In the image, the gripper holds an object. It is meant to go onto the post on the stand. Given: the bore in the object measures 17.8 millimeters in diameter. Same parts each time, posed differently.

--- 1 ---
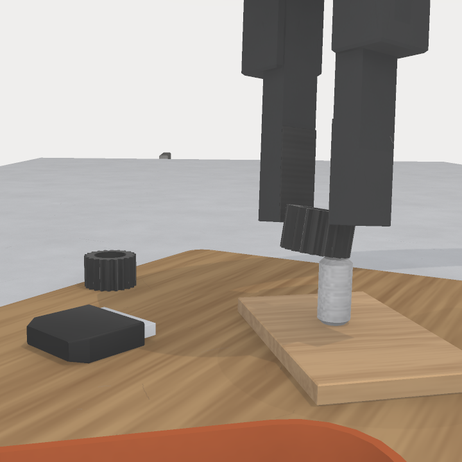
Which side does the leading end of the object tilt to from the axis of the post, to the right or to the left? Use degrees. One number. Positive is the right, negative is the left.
-7
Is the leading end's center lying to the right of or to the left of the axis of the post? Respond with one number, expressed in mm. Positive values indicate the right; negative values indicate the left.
-9
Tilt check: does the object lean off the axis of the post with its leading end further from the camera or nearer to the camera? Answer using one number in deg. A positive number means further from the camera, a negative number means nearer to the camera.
-6
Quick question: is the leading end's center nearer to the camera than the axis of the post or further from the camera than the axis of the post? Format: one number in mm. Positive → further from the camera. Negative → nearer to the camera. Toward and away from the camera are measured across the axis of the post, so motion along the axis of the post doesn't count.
-8
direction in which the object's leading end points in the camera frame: [-0.15, 0.99, 0.09]
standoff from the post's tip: 4 mm

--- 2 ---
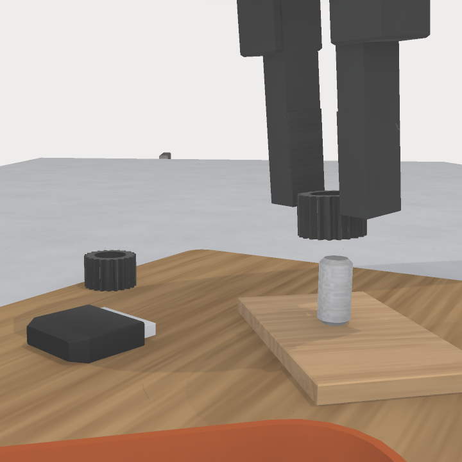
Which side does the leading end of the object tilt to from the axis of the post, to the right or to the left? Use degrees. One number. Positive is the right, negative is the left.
3
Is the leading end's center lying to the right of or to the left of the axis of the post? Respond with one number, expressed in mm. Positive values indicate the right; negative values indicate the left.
-2
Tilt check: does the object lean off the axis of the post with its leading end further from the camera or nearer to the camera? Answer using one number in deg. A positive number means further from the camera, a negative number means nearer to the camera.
0
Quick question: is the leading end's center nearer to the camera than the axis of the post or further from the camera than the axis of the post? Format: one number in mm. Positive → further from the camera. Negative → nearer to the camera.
2
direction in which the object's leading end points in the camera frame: [0.04, 0.99, 0.15]
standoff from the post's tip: 9 mm

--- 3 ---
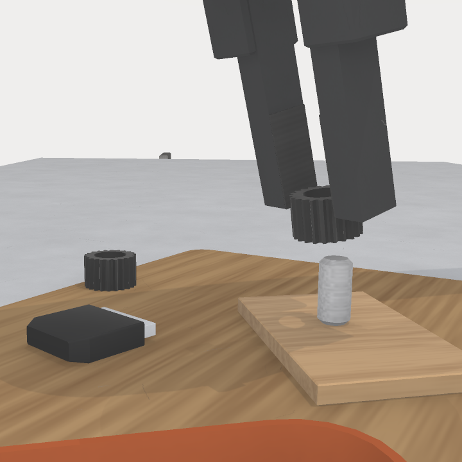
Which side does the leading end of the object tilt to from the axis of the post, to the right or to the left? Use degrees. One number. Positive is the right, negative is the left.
6
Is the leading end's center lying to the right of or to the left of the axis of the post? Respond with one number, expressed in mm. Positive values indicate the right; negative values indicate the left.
-4
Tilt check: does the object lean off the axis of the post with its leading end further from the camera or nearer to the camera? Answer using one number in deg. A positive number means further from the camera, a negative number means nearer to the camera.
6
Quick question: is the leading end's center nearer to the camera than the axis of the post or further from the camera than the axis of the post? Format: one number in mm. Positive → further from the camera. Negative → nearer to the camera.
-4
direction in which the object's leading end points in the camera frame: [0.11, 0.96, 0.25]
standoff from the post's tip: 11 mm

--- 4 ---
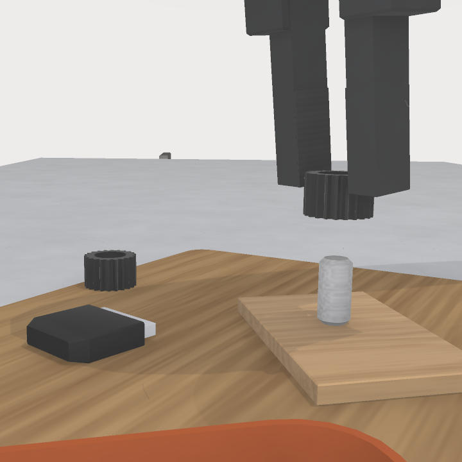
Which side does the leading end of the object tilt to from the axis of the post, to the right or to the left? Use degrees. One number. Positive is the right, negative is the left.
0
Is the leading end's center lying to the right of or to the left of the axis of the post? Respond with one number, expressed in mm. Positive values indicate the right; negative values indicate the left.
0
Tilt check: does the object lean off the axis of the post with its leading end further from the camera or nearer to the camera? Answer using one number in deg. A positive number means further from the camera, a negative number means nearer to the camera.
0
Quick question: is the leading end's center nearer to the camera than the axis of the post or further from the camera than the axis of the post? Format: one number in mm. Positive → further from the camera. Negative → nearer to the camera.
0
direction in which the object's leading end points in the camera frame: [-0.01, 0.99, 0.16]
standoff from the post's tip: 18 mm

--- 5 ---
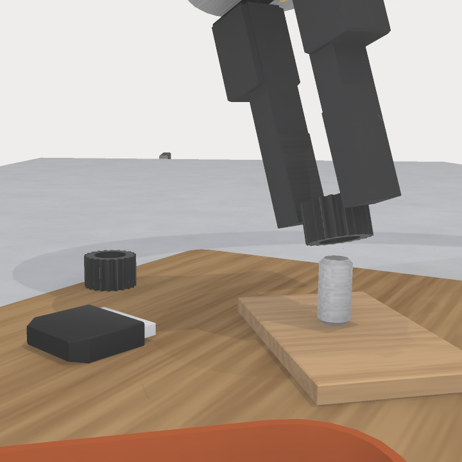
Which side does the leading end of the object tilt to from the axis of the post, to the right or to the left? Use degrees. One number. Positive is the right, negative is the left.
11
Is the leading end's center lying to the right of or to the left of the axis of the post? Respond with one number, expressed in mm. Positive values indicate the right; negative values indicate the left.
1
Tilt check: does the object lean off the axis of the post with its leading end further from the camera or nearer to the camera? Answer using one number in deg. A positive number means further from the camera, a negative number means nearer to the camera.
-16
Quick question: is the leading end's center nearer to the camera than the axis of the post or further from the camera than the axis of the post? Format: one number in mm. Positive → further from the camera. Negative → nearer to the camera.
5
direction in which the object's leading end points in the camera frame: [0.13, 0.98, -0.14]
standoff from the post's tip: 7 mm

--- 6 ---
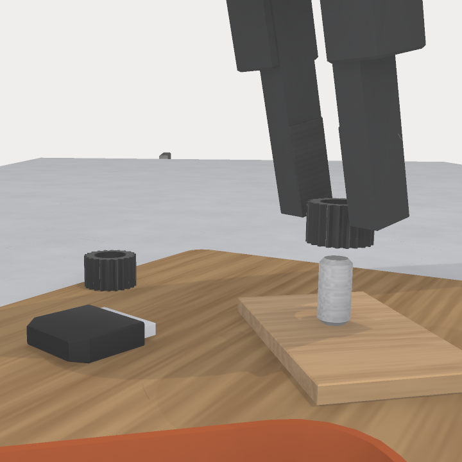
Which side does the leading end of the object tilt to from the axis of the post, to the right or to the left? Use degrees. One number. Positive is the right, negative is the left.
0
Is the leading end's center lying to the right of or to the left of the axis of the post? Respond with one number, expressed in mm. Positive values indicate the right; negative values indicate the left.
1
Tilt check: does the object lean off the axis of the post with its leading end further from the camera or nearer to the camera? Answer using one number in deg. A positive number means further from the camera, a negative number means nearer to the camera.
0
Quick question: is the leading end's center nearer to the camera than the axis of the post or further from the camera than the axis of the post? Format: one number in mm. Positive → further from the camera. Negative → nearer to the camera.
6
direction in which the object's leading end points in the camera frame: [-0.02, 0.99, 0.17]
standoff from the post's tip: 5 mm

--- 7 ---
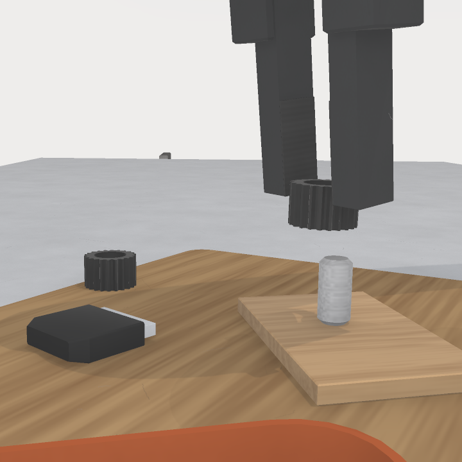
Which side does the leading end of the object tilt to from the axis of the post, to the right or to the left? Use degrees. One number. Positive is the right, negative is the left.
-1
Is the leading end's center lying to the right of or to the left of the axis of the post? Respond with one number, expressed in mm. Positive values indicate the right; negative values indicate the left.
-6
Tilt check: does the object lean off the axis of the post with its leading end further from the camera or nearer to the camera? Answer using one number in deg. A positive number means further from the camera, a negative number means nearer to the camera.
1
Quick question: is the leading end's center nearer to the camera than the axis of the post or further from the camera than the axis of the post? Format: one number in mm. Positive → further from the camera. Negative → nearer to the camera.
0
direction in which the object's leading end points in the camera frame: [-0.03, 0.98, 0.19]
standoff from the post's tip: 14 mm

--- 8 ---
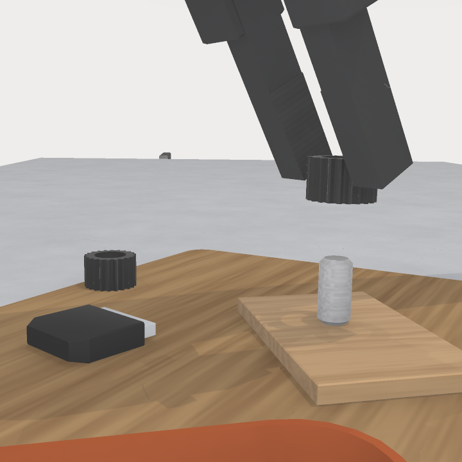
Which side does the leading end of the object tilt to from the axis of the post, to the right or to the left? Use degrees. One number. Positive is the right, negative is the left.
0
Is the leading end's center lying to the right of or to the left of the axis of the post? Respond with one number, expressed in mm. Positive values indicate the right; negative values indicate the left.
1
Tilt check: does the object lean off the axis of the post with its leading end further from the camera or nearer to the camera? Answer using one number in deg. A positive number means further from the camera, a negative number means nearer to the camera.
0
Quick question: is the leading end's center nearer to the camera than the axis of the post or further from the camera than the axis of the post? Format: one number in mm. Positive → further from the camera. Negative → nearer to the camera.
-2
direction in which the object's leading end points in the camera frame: [-0.02, 0.99, 0.17]
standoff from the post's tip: 24 mm
